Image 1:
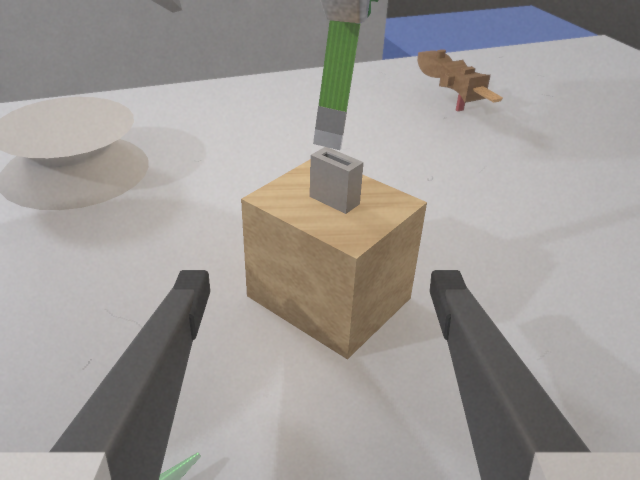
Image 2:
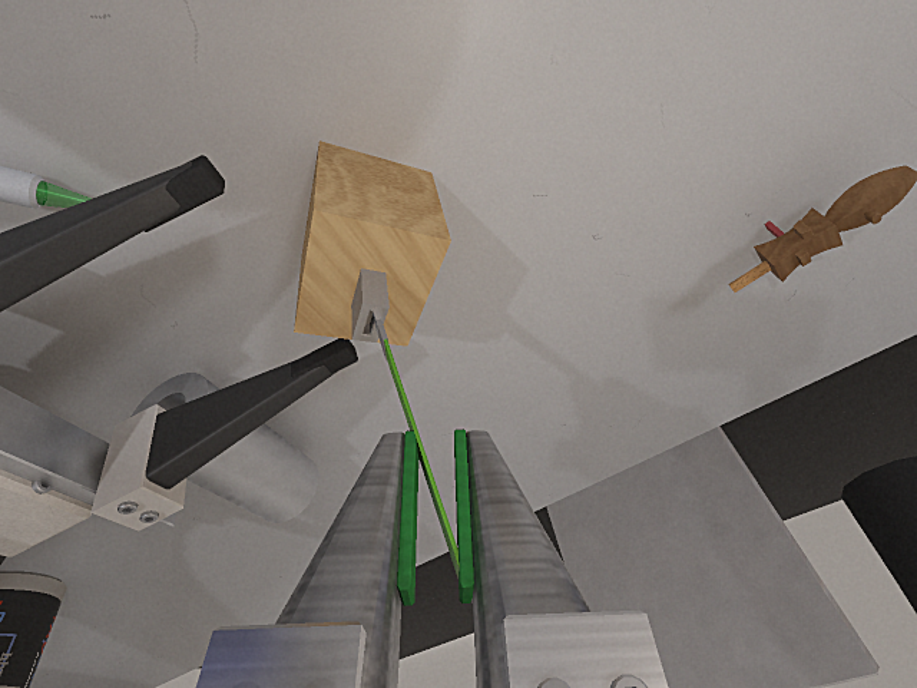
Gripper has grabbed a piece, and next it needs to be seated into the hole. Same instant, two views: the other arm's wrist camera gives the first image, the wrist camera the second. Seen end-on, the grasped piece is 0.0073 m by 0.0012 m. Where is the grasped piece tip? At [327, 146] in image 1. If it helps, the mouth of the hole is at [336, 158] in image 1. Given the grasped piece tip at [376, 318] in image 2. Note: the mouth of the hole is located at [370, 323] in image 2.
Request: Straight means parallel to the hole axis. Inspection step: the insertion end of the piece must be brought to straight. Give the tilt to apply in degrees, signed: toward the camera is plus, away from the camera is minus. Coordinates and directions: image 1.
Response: -9°
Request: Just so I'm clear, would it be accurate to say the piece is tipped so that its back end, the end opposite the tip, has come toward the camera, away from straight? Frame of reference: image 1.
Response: No
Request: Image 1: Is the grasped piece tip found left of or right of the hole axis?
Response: left
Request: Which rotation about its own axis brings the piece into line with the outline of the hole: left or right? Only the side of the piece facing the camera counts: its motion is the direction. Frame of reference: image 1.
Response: left
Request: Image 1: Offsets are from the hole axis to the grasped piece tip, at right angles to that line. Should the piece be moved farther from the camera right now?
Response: No
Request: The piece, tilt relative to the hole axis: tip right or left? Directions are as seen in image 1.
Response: left
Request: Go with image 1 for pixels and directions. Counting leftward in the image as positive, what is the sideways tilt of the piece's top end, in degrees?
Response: -5°
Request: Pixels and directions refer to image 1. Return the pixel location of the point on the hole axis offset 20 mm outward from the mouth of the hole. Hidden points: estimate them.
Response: [341, 83]
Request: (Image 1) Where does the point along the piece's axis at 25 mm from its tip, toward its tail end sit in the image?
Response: [341, 46]
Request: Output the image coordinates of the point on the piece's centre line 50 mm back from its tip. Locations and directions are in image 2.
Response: [446, 529]
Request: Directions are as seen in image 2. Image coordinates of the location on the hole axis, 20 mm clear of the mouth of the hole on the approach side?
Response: [374, 390]
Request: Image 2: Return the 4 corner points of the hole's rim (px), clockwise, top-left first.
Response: [370, 311], [377, 312], [370, 335], [363, 334]
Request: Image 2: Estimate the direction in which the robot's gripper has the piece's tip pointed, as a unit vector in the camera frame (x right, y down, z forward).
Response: [-0.34, -0.73, 0.60]
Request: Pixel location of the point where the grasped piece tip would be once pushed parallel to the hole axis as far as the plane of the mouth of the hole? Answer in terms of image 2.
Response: [376, 312]
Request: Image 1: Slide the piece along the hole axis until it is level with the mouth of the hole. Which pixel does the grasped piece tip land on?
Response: [326, 152]
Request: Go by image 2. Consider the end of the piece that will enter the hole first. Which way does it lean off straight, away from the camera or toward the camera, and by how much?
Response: Toward the camera, 2°
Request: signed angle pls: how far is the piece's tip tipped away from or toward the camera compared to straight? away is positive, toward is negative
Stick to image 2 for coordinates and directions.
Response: -2°
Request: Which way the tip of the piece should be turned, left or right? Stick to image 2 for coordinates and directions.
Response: It should be turned to the right.
